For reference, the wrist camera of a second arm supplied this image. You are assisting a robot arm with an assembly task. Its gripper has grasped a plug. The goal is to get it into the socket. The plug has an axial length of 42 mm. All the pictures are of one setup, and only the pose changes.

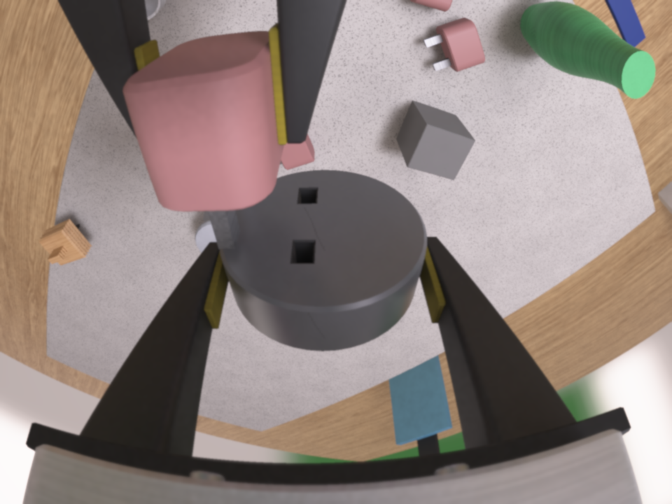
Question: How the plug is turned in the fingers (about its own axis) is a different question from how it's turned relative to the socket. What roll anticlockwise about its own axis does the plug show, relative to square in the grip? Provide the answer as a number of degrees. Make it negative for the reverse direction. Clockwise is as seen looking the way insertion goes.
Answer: 0

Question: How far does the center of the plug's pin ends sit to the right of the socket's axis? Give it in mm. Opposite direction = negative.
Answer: -16.8

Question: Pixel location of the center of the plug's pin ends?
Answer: (238,211)

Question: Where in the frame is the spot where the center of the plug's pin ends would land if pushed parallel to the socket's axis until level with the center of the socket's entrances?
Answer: (239,216)

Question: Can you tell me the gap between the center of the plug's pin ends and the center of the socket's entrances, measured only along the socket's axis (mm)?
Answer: 1.7 mm

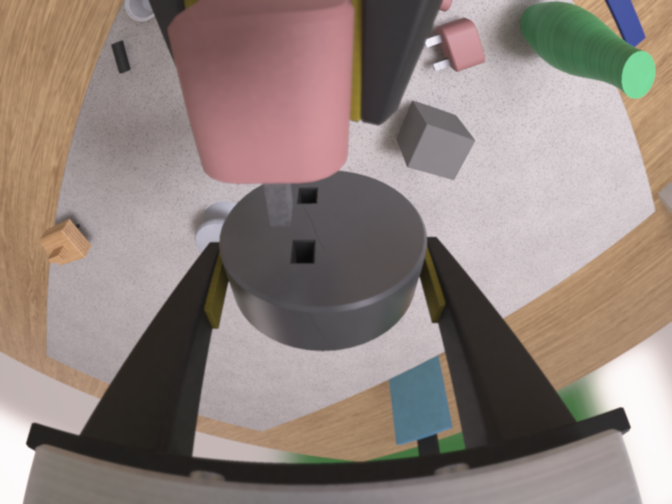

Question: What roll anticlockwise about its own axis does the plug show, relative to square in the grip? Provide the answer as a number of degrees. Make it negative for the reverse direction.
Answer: 27

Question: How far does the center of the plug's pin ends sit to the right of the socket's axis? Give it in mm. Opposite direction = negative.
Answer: -3.7

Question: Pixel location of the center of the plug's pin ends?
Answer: (286,182)

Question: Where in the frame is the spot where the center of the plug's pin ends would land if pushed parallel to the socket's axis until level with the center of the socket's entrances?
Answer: (291,225)

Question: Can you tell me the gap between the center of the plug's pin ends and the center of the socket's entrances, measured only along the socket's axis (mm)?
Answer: 13.0 mm

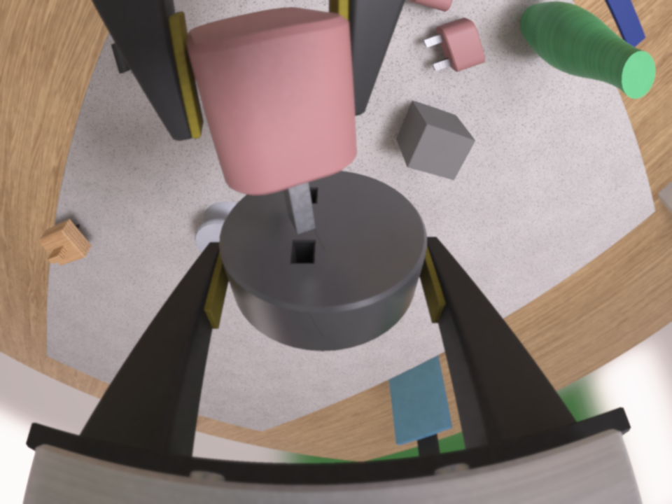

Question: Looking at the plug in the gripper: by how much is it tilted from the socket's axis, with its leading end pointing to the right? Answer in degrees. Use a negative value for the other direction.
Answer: 5

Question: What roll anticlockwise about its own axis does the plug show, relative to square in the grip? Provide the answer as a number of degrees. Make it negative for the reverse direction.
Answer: 9

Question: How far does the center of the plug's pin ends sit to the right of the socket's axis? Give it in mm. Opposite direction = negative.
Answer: -4.1

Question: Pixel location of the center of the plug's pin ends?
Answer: (287,198)

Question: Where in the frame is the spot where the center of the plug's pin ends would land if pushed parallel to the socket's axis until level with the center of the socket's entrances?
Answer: (289,220)

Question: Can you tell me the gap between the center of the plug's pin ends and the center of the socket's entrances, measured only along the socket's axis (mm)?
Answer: 7.2 mm

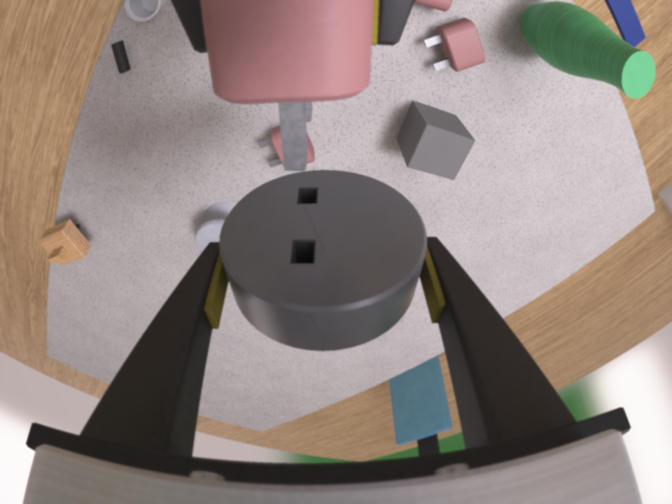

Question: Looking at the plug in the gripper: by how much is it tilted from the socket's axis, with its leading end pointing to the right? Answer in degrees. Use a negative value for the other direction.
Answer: 0

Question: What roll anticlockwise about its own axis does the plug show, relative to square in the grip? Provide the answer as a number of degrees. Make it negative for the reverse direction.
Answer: 0

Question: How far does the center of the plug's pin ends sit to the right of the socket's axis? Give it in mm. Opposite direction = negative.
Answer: 0.0

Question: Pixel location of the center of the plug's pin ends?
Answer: (300,137)

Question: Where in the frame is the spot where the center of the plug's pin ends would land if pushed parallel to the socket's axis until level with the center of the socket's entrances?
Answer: (305,220)

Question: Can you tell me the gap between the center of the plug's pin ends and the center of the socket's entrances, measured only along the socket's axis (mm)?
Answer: 23.5 mm
